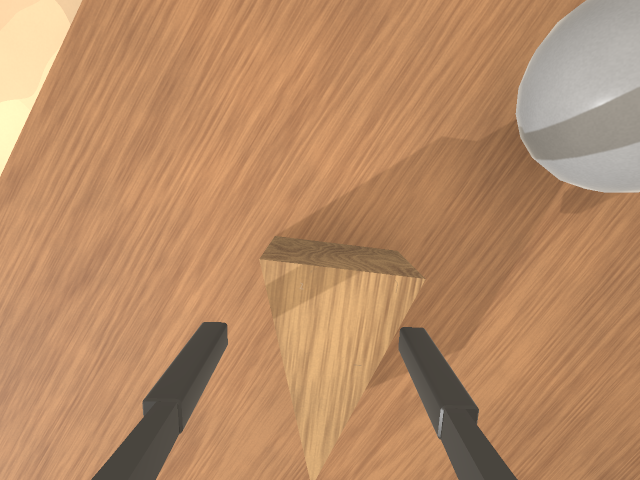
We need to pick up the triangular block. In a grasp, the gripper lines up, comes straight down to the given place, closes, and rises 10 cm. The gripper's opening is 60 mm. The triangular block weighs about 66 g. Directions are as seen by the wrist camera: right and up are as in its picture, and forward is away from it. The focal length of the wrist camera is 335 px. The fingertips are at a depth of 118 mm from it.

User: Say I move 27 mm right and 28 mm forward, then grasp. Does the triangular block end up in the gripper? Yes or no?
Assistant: No

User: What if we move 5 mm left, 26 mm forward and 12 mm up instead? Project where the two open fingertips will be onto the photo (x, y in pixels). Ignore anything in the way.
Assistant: [233, 289] and [372, 293]

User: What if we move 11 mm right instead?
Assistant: [257, 334] and [428, 338]
